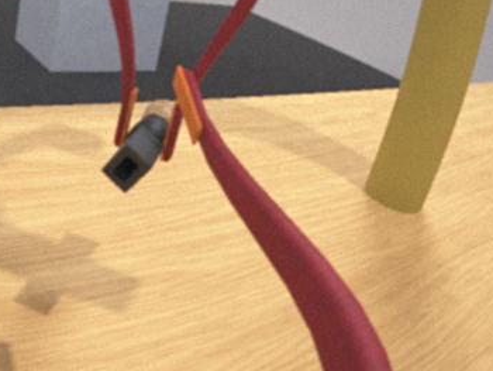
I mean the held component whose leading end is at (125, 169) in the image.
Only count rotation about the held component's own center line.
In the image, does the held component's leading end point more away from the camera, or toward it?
Toward
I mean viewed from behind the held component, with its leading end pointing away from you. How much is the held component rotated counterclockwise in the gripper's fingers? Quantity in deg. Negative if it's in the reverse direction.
+29
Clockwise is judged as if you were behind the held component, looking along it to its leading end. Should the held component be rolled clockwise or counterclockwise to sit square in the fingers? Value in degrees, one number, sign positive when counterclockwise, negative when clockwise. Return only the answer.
-29
